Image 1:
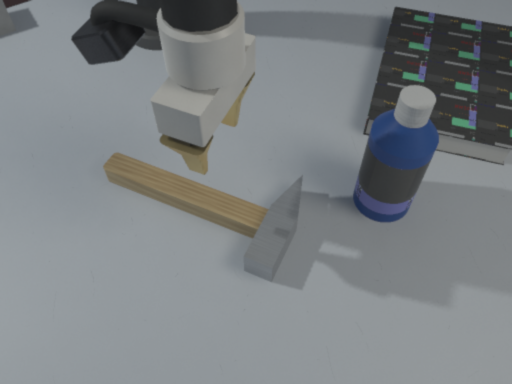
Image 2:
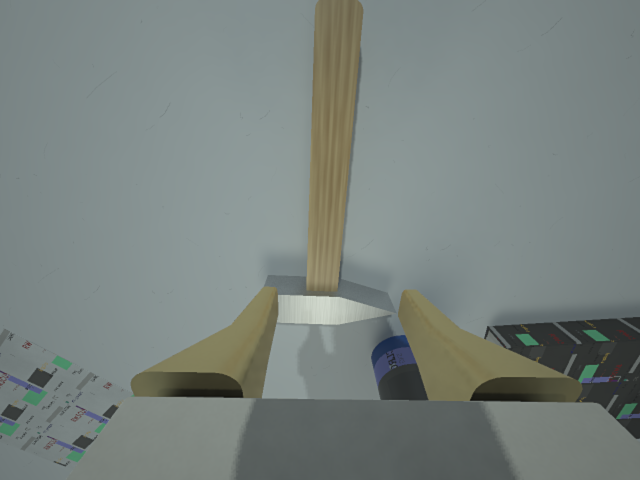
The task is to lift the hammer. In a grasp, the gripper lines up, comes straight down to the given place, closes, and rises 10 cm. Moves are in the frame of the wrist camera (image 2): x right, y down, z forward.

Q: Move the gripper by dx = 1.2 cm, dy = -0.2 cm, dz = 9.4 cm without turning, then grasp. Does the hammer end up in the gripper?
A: No

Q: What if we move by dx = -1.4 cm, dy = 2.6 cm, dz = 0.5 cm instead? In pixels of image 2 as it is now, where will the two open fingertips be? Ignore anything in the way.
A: (248, 356) and (364, 358)

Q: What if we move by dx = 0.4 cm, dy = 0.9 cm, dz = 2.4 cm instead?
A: (294, 306) and (392, 308)

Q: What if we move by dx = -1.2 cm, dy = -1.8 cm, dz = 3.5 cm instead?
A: (267, 253) and (358, 255)

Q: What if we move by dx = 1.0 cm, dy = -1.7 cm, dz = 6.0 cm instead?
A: (309, 252) and (385, 254)
